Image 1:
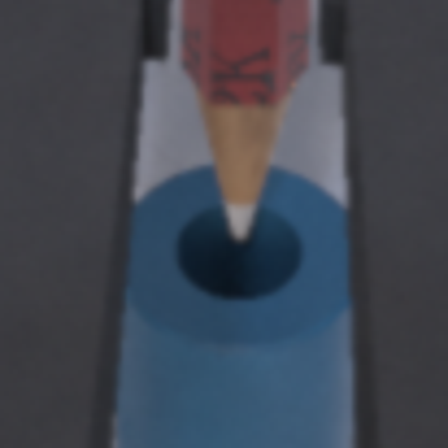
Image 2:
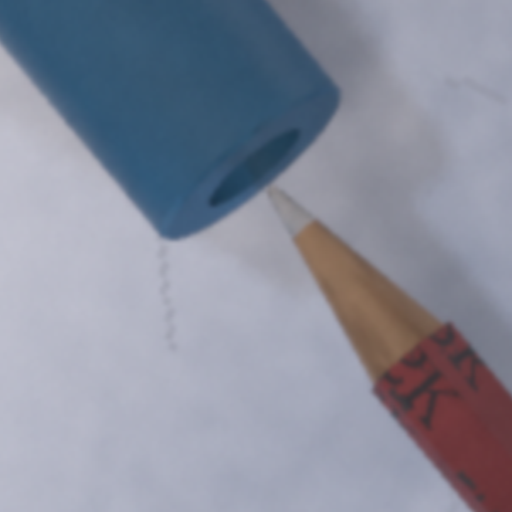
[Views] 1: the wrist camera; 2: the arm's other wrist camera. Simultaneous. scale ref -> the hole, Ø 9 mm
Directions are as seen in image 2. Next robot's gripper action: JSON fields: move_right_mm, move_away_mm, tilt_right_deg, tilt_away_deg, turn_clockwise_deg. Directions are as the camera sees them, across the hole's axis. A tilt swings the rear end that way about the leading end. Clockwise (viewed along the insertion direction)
{"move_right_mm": 0.1, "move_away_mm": 0.0, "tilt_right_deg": 0, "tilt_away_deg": 0, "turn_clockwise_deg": 0}
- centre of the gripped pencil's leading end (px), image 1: [240, 233]
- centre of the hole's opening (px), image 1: [238, 250]
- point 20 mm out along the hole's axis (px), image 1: [243, 48]
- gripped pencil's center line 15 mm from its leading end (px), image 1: [243, 82]
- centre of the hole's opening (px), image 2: [254, 168]
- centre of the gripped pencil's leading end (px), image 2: [270, 187]
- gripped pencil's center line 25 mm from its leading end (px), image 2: [481, 441]
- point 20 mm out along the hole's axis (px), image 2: [423, 372]
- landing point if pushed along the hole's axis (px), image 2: [254, 168]
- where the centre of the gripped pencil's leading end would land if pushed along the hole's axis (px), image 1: [239, 251]
